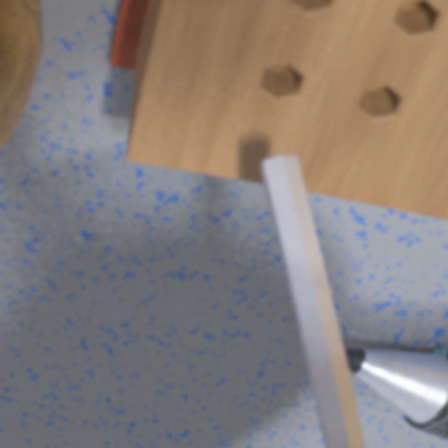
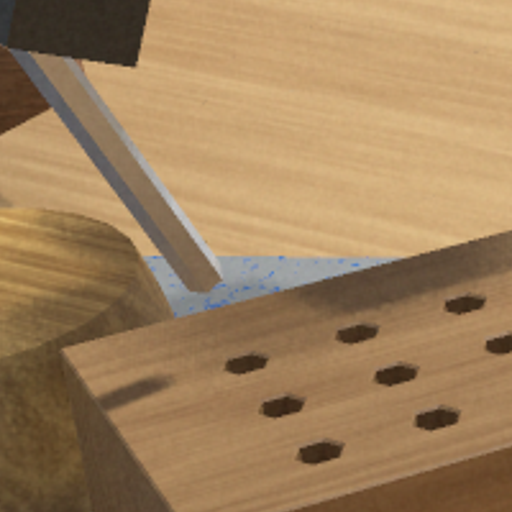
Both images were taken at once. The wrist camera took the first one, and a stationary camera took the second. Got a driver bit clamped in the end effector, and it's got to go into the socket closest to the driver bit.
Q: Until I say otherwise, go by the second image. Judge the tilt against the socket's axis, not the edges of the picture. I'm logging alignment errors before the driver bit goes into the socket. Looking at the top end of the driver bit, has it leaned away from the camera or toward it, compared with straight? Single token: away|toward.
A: toward

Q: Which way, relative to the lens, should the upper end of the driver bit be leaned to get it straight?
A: Away from the lens

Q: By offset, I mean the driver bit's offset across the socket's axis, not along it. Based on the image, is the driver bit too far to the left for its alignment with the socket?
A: Yes

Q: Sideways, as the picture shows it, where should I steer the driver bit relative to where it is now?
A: Further right

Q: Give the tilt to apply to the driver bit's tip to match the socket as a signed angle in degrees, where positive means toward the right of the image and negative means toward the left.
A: -18°

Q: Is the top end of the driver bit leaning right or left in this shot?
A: Left.

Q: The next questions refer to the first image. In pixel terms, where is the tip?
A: (278, 160)

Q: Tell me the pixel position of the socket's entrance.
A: (282, 83)

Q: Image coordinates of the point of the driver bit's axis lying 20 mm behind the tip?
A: (317, 323)

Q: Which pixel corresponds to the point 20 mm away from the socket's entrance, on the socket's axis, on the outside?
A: (287, 195)

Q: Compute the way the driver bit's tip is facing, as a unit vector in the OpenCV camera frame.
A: [-0.21, -0.97, 0.12]

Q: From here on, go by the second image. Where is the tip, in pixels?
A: (205, 279)

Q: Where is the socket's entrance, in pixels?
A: (244, 362)

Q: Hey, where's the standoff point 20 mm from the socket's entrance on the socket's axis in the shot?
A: (217, 202)

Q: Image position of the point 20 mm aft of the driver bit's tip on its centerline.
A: (126, 171)

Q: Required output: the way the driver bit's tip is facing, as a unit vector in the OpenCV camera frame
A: [0.28, 0.51, 0.81]

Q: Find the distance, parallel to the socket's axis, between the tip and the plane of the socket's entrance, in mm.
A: 11.3 mm

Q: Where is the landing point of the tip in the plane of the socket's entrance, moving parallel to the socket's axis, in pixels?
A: (221, 368)

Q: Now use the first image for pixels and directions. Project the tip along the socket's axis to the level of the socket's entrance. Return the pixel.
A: (275, 99)
